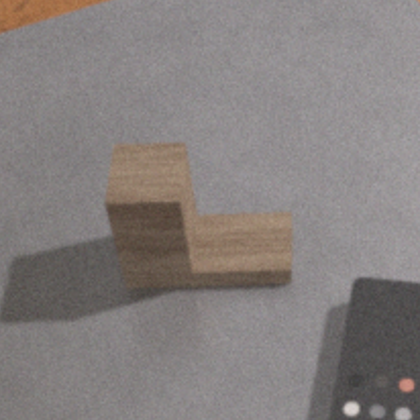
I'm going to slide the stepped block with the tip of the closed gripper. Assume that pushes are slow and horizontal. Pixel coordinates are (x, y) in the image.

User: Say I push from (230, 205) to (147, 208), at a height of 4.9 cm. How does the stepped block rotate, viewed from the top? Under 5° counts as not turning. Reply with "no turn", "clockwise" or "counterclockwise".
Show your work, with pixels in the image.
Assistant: In the image, it goes mostly left.
The center of mass is at (173, 223). Projected to the push's height, it's at (167, 195).
The push's line passes below the center of mass.
Pushing left, below the center of mass, turns it clockwise.
Answer: clockwise
